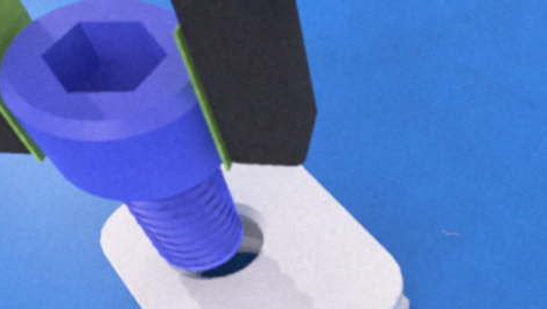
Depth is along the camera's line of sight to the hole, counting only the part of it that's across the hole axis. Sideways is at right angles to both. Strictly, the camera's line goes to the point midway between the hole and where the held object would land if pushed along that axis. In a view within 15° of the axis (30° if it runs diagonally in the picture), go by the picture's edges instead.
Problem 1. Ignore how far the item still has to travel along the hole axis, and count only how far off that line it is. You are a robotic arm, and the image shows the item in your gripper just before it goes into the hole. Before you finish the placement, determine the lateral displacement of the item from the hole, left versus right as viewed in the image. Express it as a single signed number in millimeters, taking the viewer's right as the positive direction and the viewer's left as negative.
-3.1 mm

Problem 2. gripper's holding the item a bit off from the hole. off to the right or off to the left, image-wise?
to the left

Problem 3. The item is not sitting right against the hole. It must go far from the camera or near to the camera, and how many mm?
Far from the camera, by 0.6 mm.

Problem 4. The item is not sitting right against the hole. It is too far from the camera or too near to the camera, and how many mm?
Too near to the camera, by 0.6 mm.

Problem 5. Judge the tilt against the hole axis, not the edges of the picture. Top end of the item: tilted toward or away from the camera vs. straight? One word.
toward

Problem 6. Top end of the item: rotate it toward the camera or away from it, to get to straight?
Away
